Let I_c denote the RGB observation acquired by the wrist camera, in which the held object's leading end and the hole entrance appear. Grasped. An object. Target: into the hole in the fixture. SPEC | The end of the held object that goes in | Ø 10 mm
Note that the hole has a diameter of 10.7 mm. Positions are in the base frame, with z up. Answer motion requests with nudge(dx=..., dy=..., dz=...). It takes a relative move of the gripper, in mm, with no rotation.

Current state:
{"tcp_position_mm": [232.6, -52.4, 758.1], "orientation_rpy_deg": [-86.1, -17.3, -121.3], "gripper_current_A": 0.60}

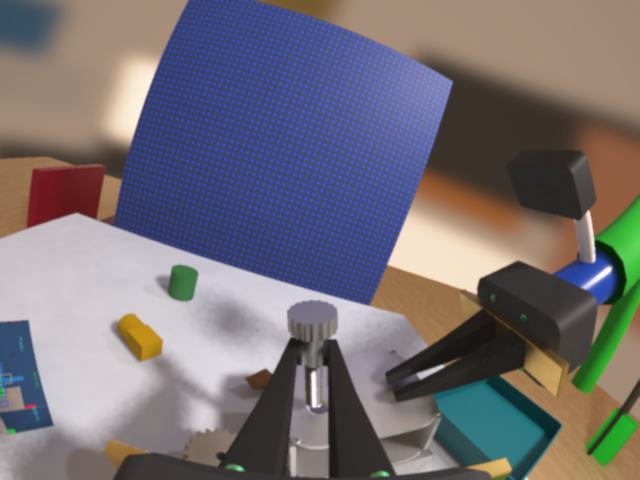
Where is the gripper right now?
[232.6, -52.4, 758.1]
